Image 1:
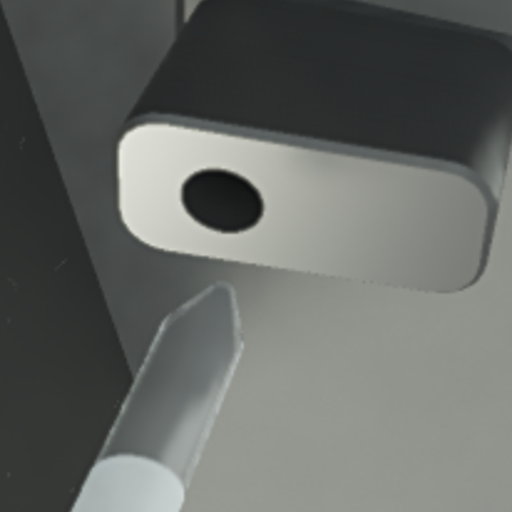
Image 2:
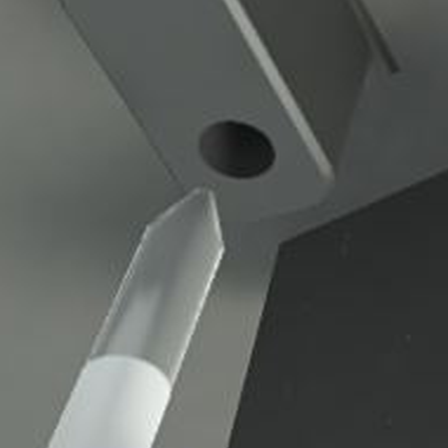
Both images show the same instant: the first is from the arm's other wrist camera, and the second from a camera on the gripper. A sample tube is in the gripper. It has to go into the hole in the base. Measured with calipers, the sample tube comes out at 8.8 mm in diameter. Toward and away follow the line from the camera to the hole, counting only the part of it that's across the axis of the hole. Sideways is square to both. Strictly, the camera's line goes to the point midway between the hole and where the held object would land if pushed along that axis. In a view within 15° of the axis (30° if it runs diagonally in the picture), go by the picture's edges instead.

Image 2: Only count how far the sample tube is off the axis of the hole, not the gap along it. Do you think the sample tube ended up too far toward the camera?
Yes
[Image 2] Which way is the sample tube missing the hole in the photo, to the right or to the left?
It's missing it to the left.
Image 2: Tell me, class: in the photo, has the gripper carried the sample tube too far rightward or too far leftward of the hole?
It has carried it too far leftward.
